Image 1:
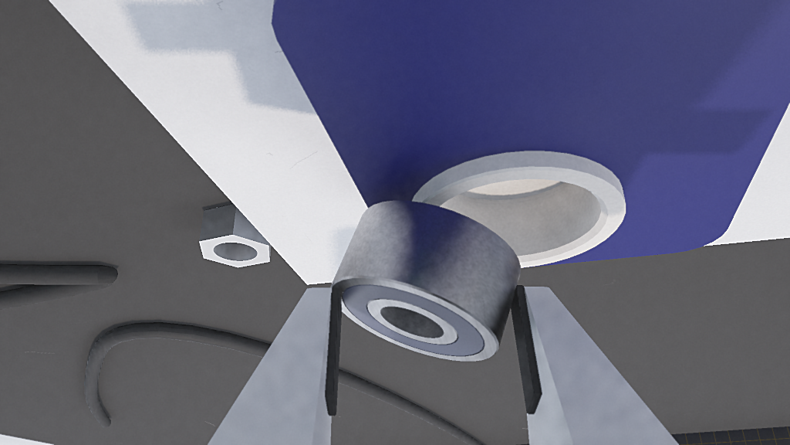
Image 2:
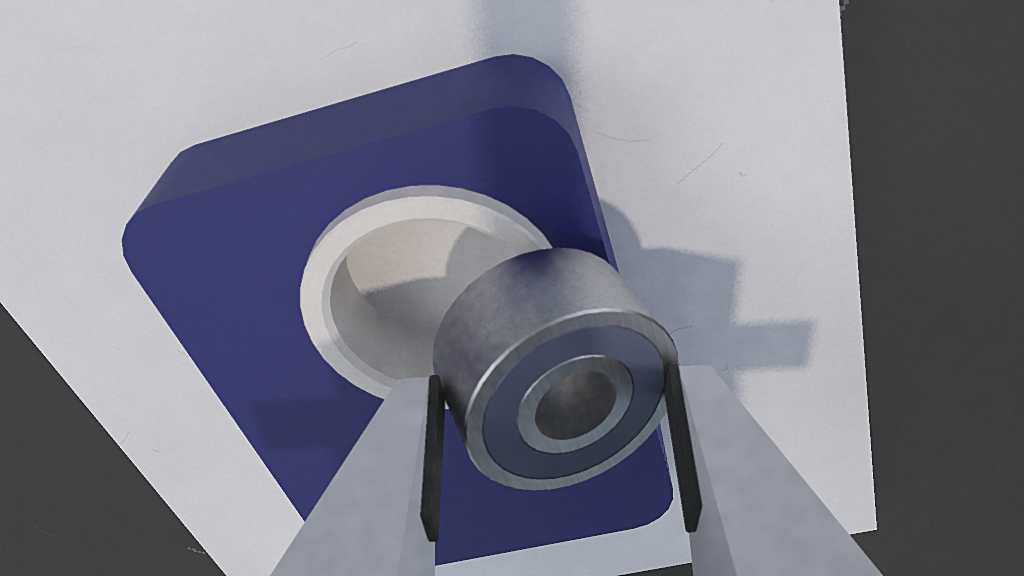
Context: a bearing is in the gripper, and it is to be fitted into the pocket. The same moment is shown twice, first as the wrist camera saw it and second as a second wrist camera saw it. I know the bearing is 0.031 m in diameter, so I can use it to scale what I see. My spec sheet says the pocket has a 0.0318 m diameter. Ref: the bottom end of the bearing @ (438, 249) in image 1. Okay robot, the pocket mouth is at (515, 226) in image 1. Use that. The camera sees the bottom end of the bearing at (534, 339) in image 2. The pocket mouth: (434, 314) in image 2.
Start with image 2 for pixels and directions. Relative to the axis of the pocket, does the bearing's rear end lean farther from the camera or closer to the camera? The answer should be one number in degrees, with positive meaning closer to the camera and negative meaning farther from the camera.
+2
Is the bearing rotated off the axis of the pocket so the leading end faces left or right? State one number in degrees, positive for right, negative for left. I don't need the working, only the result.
-20
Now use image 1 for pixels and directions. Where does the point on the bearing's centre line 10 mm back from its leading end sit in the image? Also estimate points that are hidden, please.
(421, 297)
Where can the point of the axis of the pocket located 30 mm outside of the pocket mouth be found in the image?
(532, 383)
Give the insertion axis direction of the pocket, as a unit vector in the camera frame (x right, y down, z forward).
[-0.01, -0.88, 0.47]
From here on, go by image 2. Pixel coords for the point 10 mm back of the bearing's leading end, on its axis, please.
(561, 382)
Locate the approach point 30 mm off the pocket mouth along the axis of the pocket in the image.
(415, 465)
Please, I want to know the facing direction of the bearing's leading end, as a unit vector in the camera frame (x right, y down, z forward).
[-0.34, -0.54, 0.77]
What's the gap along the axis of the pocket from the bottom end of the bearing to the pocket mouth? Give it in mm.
5 mm
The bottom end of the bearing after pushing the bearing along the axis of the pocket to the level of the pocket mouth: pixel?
(534, 316)
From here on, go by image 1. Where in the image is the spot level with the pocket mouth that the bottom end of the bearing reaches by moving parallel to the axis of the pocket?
(437, 223)
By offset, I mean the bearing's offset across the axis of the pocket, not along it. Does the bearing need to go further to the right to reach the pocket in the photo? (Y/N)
Y
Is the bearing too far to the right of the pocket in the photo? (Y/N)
N
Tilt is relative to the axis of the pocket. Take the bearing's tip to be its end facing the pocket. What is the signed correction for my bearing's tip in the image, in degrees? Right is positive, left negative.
-20°
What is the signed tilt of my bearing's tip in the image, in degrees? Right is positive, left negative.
20°
